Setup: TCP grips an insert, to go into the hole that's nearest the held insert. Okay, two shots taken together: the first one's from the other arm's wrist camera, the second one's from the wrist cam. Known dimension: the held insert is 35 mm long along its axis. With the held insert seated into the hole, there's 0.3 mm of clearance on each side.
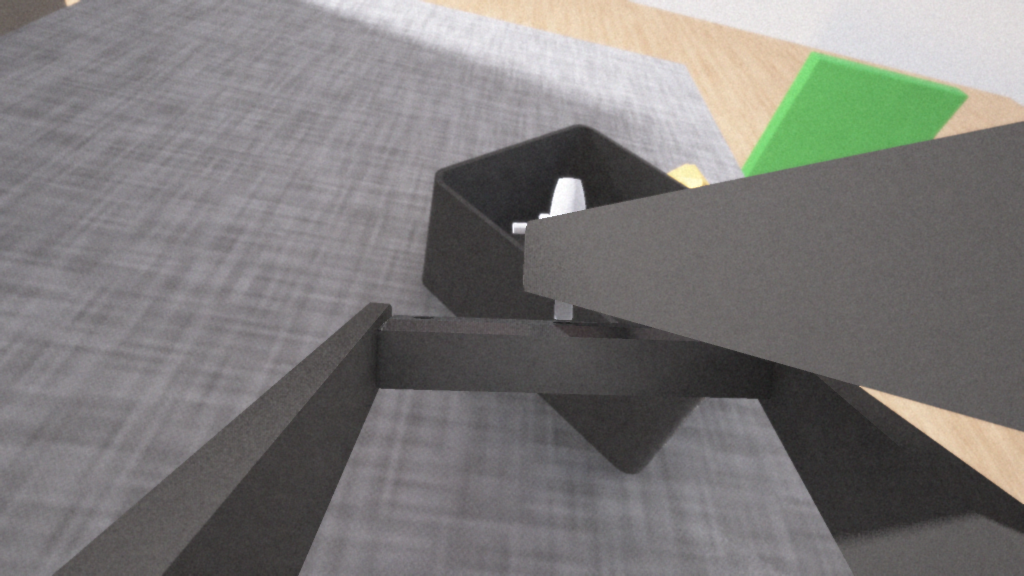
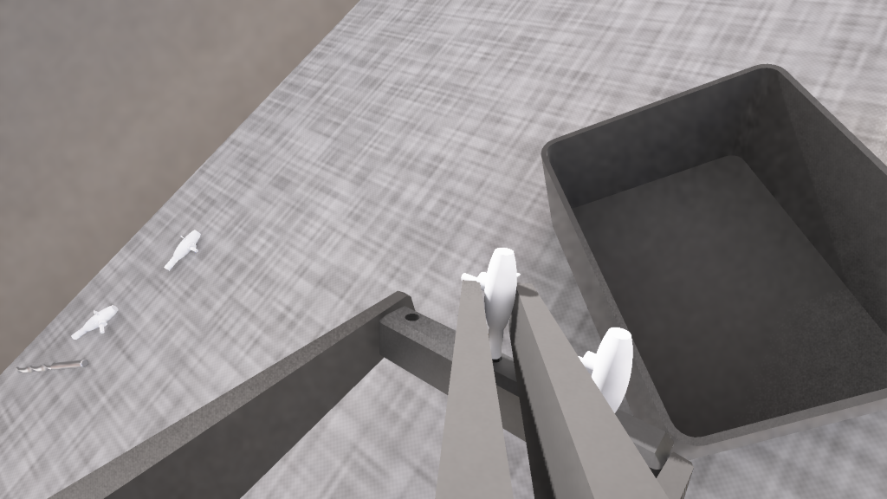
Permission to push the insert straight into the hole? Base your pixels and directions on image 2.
Yes. It's lined up and straight, so push it straight in.
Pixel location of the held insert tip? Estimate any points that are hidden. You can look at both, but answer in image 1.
(563, 319)
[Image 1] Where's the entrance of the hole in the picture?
(563, 322)
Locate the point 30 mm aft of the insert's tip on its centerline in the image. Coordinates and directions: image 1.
(568, 198)
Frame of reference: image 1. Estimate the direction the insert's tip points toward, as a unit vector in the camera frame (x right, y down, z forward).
[-0.04, 1.00, 0.05]
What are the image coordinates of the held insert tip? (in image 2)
(493, 355)
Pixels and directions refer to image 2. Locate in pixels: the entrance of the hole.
(493, 357)
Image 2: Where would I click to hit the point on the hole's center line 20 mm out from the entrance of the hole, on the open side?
(499, 300)
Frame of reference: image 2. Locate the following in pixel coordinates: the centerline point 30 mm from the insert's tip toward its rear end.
(502, 266)
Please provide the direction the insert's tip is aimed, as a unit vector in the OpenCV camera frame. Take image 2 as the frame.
[-0.04, 0.93, 0.36]
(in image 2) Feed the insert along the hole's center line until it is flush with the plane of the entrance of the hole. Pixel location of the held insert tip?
(493, 357)
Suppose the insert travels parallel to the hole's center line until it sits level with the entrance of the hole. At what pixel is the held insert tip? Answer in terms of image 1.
(562, 322)
